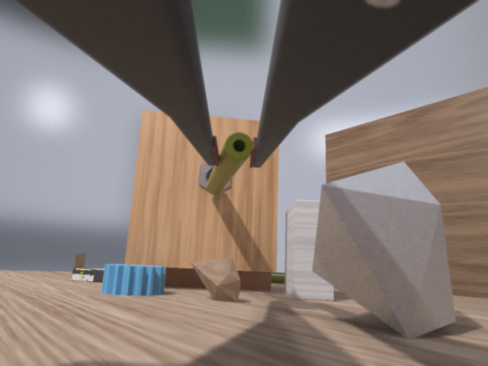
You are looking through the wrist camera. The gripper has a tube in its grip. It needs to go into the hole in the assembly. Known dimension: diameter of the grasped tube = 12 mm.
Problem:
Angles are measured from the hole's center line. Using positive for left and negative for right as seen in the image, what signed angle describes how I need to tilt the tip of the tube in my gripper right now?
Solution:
-2°

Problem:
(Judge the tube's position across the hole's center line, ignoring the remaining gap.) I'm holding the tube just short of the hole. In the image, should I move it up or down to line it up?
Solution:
up

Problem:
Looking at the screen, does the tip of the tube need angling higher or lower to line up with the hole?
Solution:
Lower
